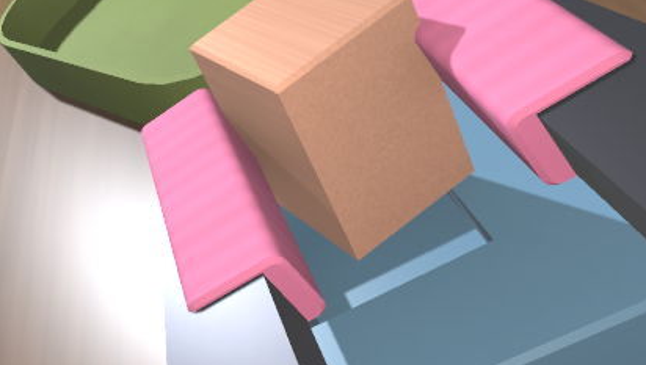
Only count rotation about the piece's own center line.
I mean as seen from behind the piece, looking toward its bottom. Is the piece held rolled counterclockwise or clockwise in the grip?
counterclockwise

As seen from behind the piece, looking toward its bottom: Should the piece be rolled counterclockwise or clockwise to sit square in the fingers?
clockwise

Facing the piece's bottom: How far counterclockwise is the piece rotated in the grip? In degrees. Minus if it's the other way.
-21
